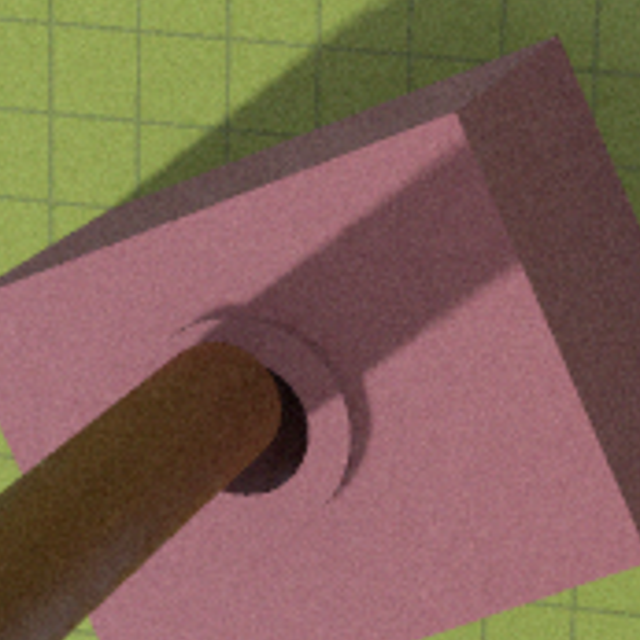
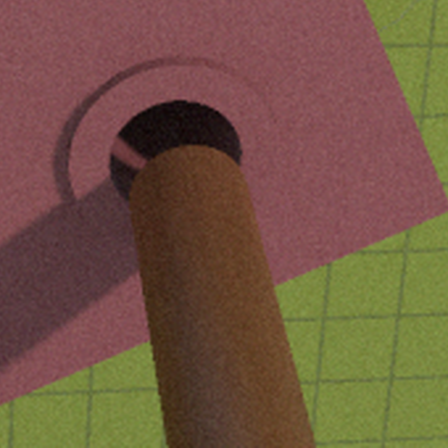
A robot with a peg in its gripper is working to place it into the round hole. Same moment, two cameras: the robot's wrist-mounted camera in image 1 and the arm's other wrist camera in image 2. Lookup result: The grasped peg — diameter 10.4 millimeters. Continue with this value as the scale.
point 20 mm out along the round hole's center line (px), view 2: [203, 294]
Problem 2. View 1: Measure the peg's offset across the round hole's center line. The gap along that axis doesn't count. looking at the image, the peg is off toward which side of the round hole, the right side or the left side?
the left side
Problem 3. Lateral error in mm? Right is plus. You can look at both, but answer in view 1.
-0.9 mm
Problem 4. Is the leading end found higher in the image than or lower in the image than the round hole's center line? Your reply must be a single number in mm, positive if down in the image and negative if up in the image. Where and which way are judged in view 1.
-2.7
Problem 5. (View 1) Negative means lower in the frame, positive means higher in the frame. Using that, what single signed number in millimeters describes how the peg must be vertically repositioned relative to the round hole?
-2.7 mm
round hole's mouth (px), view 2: [175, 159]
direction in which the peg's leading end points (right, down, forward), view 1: [0.16, -0.20, 0.97]
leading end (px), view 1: [218, 403]
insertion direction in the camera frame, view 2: [-0.18, -0.36, 0.91]
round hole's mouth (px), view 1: [240, 427]
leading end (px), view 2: [188, 197]
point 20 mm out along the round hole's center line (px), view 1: [141, 516]
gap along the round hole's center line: 2.0 mm
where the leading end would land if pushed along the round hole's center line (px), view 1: [228, 395]
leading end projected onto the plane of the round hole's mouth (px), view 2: [185, 185]
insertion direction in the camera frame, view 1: [0.16, -0.20, 0.97]
